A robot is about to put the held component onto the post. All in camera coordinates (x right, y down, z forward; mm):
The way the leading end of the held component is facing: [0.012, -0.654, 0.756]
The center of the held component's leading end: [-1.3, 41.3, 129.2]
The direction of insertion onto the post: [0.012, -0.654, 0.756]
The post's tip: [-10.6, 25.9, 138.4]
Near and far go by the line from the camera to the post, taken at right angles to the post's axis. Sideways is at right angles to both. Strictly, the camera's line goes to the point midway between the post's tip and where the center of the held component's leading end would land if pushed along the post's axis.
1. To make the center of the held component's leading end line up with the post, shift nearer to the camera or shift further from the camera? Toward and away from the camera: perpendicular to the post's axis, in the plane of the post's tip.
nearer
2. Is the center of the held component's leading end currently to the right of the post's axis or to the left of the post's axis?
right
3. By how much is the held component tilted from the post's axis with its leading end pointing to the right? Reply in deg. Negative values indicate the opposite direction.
0
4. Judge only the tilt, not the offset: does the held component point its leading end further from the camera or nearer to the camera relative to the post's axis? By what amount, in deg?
0°
